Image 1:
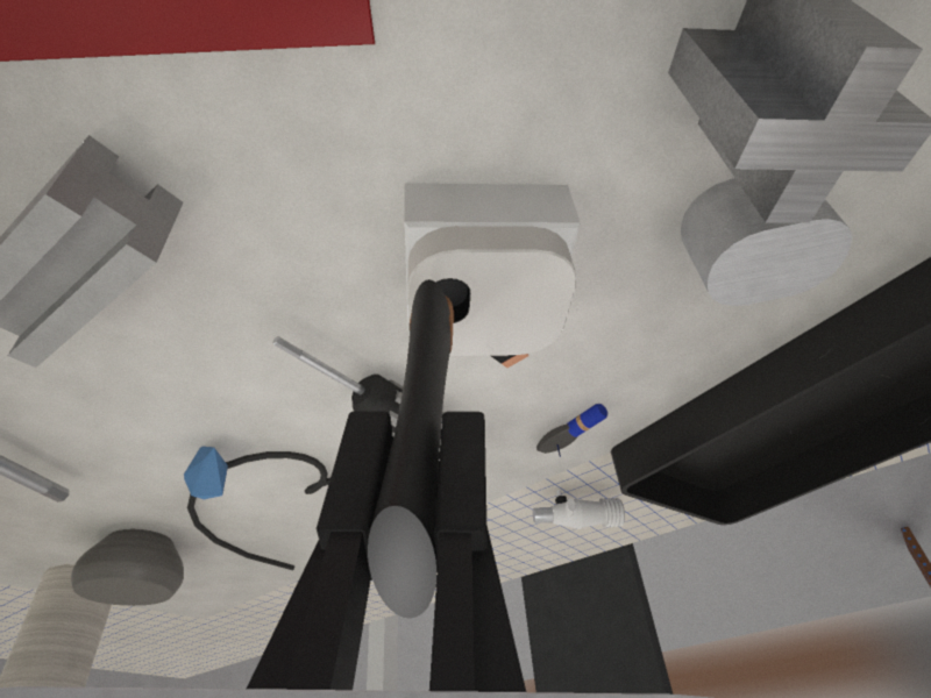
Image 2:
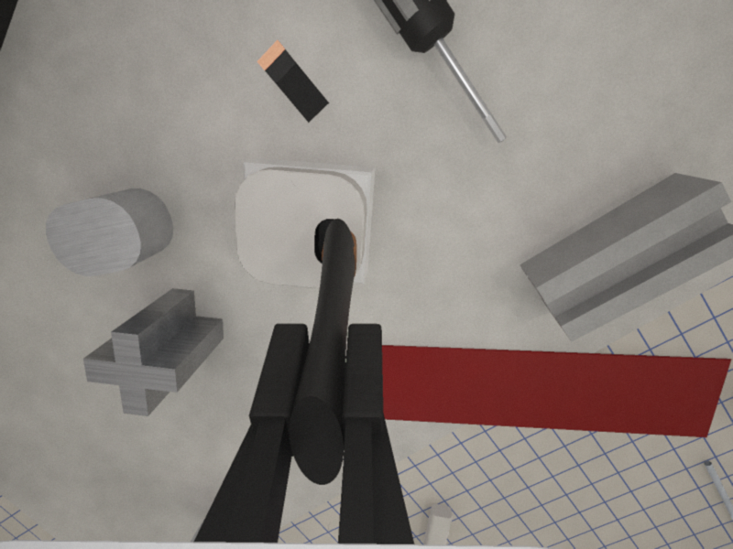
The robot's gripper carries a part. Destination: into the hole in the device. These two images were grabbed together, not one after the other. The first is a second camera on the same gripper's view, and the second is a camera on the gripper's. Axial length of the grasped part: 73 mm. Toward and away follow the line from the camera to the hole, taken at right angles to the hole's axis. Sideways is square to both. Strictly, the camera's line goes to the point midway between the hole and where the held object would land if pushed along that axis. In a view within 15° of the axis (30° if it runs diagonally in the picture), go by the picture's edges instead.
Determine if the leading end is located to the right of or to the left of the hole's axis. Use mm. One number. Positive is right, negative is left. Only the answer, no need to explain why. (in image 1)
-4
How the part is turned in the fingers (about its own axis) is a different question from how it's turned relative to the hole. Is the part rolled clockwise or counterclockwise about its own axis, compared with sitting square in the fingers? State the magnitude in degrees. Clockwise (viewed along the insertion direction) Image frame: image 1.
0°
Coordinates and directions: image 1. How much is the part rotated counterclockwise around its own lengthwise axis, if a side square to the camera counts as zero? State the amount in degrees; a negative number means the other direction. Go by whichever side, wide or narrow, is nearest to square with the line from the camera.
8
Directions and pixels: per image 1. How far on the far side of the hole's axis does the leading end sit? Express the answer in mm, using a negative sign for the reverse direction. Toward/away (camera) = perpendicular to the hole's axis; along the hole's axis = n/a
0
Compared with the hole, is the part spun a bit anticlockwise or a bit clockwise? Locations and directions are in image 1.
anticlockwise
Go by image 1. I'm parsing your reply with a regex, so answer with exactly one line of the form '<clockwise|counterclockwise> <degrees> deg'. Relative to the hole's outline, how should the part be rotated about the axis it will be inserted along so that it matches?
clockwise 3 deg
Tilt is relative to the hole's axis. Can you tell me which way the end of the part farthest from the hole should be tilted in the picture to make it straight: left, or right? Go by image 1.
Right
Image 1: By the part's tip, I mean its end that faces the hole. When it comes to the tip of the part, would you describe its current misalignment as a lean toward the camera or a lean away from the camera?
Away
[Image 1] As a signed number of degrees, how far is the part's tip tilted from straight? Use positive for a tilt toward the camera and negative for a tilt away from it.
-15°
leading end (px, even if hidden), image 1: (433, 316)
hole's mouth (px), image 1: (448, 302)
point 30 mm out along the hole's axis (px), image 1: (455, 392)
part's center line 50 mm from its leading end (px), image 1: (416, 456)
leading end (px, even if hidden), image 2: (341, 248)
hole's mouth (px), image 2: (330, 243)
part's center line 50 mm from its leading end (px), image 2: (327, 357)
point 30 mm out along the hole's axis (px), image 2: (312, 272)
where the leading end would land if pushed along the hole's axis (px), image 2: (343, 243)
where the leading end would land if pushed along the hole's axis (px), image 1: (432, 302)
